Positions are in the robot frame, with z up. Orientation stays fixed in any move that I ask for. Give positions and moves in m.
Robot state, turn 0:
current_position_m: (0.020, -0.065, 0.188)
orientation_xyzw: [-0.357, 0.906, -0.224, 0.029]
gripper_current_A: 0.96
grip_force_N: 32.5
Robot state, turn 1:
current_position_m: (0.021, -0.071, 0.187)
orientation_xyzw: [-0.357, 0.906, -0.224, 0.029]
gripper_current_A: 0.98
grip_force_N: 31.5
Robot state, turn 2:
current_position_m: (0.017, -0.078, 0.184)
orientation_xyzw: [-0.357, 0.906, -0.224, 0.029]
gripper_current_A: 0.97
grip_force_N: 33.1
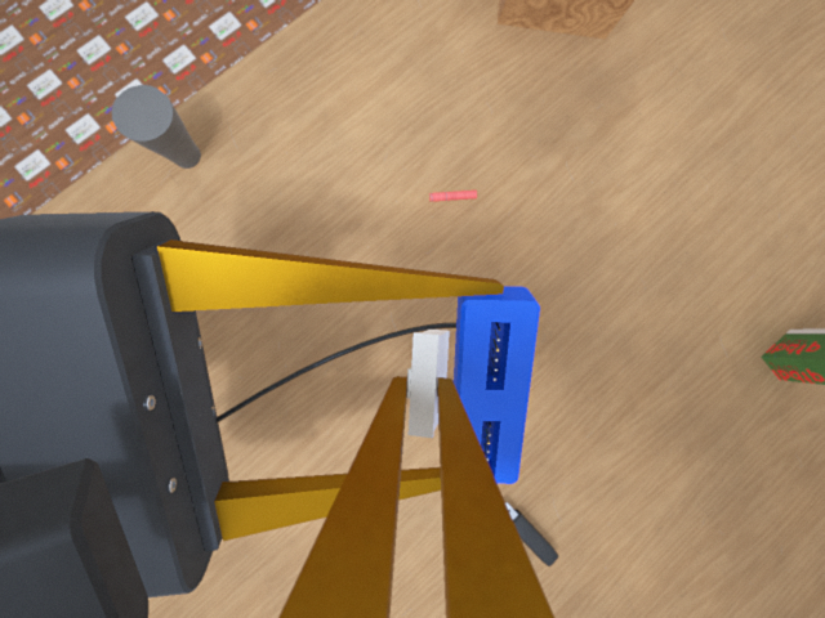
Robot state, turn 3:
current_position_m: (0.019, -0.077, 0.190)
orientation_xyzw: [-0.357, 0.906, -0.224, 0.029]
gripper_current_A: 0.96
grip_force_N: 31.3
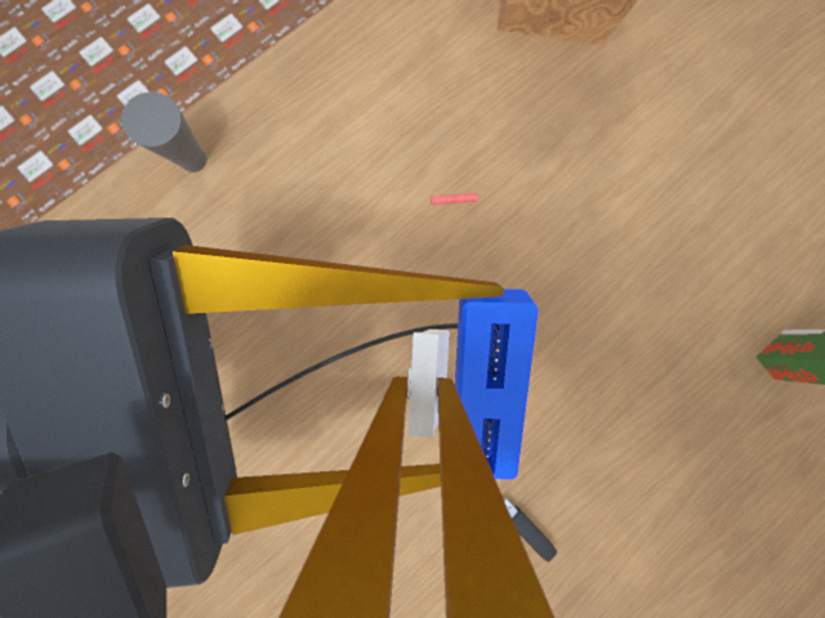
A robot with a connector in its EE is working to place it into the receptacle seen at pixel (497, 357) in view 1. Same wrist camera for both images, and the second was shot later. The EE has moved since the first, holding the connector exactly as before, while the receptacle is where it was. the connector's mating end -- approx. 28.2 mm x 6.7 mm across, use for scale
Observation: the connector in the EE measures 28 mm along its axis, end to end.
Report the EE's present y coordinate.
-0.077 m

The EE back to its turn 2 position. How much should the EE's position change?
(-0.002, -0.001, -0.006)

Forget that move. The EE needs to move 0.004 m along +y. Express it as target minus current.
(0.000, 0.004, 0.000)
